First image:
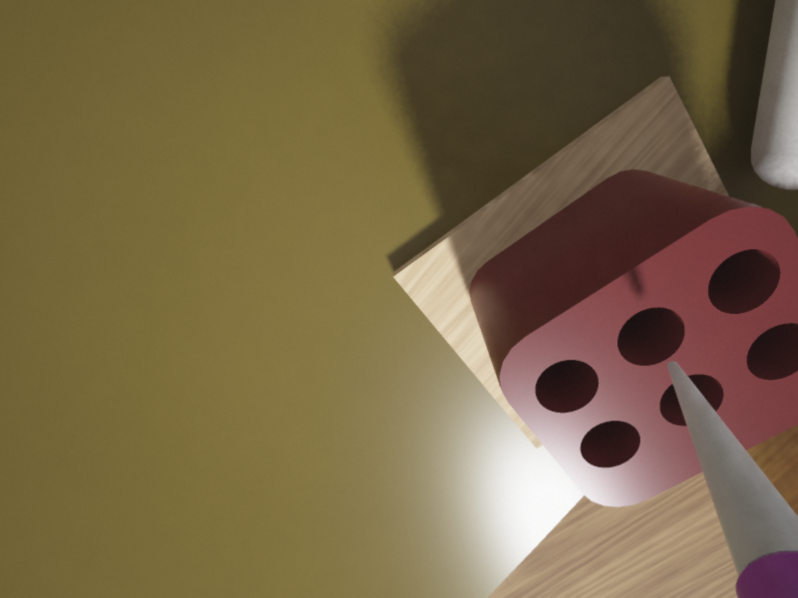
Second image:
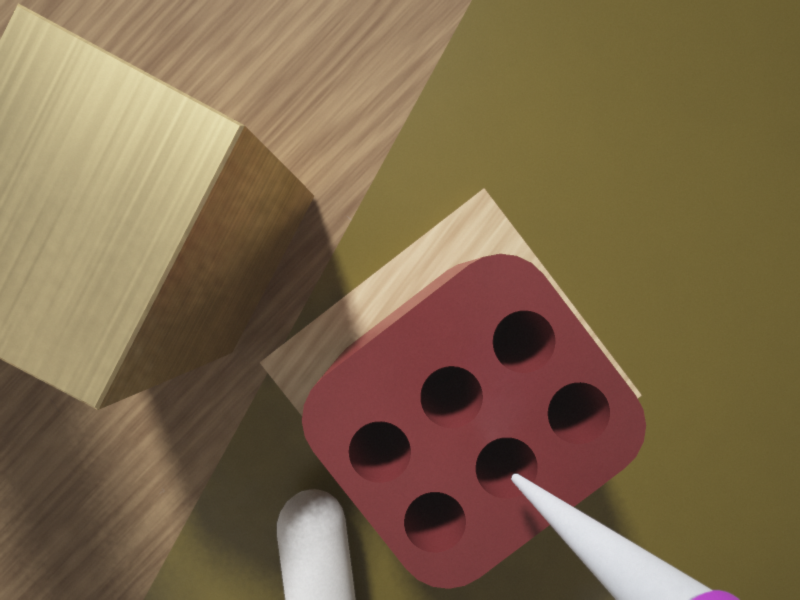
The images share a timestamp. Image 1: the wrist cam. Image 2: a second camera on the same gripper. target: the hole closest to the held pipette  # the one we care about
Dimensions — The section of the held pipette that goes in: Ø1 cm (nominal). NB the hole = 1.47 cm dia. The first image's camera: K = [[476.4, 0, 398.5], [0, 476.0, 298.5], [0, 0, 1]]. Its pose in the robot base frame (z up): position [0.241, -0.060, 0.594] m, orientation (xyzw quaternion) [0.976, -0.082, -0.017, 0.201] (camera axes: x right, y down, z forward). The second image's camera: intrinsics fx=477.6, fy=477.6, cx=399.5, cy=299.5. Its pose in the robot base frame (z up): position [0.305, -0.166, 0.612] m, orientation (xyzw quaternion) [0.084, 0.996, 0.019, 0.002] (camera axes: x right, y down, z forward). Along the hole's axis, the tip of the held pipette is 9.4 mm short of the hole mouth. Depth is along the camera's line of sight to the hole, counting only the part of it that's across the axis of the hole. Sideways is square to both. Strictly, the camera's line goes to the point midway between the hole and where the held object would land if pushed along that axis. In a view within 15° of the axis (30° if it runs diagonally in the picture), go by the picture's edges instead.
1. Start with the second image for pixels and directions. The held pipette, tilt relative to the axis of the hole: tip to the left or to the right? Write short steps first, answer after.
Tip at (515, 478)
30 mm back along its center line: (605, 553)
If it were straight, that would be at (563, 559)
The difference has a component of 39.6 px to the right
At about 6.51 px/mm, that's 39.6 / 6.51 = 6.1 mm
Its back end leans asin(6.1 / 30) = 12° that way, so its tip points to the left
=> left
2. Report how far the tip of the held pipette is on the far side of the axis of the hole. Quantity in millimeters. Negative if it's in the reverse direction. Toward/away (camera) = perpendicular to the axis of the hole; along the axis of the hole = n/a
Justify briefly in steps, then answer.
The second image: tip at (515, 478), hole at (506, 468)
The first image: tip at (672, 365), hole at (650, 337)
Let g be the gap along the axis, d the offset away from the second image's camera, and s the offset to the right in the second image
s ≈ 0.6 mm
In the second image it looks 2.7 mm out along the axis: 0.41 g + 0.91 d - 0.01 s = 2.7
In the first image it looks 6.7 mm out along the axis: 0.62 g - 0.74 d - 0.25 s = 6.7
Solving: g = 9.5 mm, d = -1.3 mm
=> -1.3
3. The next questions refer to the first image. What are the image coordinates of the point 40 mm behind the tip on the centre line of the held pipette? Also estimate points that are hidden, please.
(760, 526)
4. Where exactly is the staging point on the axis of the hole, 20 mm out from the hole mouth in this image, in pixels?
(704, 388)
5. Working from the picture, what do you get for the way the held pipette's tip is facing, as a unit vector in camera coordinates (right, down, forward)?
[0.23, -0.40, 0.89]
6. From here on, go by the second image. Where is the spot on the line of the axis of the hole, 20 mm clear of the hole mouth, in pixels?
(529, 508)
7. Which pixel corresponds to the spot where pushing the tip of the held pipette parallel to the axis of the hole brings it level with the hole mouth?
(506, 461)
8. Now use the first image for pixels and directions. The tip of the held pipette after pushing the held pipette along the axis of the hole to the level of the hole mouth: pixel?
(650, 343)
